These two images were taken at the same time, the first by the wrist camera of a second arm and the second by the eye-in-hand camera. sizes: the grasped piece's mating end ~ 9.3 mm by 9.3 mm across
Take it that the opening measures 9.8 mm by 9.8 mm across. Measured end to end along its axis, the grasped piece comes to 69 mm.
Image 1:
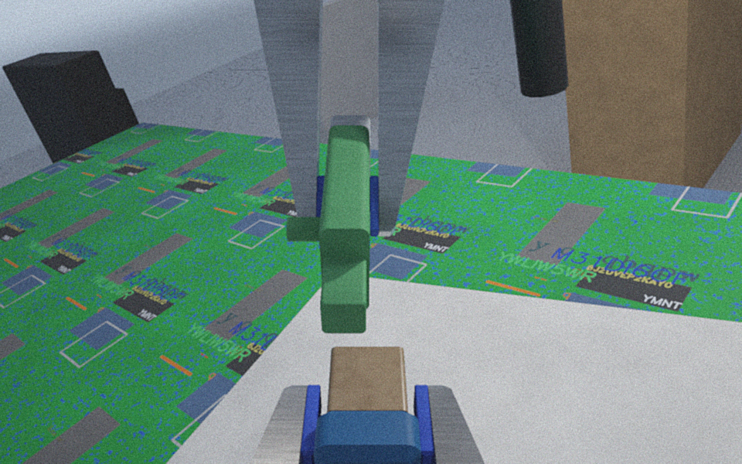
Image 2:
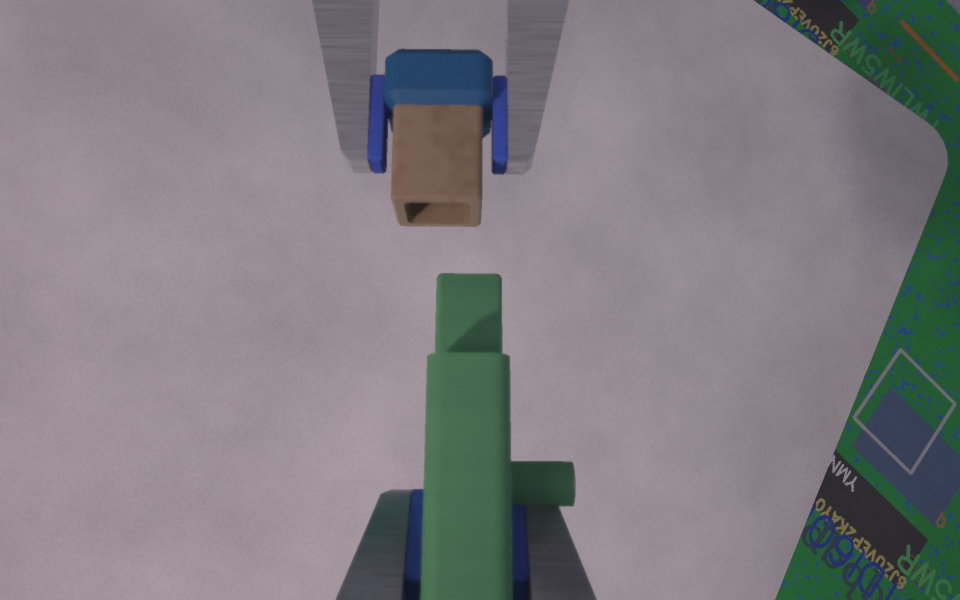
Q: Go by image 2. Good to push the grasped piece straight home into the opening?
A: No. Swing the grasped piece's rear end 6° away from the camera, pivoting on its tip. Move the grasped piece 4.8 mm left and 2.4 mm away from the camera. Then guide it straight in.
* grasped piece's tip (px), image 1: [343, 319]
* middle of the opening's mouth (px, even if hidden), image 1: [367, 370]
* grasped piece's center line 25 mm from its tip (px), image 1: [346, 238]
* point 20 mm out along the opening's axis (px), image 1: [367, 300]
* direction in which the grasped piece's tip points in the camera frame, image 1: [0.00, 0.64, -0.77]
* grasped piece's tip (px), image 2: [469, 284]
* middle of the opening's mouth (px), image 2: [437, 213]
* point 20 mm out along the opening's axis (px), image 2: [435, 343]
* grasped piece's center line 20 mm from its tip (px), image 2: [468, 420]
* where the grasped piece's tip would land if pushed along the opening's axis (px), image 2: [469, 208]
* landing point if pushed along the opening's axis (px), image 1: [341, 362]
